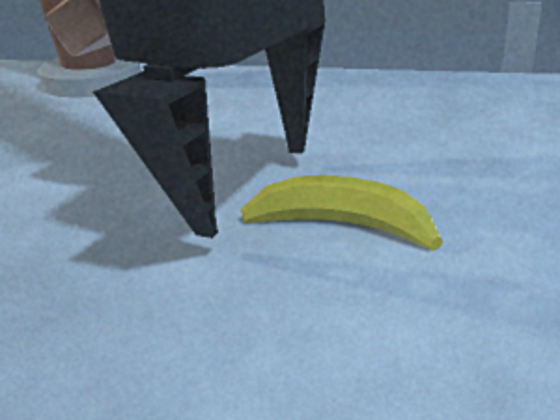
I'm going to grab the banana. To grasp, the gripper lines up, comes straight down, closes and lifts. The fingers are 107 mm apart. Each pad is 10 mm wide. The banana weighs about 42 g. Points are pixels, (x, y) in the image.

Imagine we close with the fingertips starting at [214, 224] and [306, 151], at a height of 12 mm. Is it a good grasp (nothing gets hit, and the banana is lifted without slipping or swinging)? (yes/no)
no
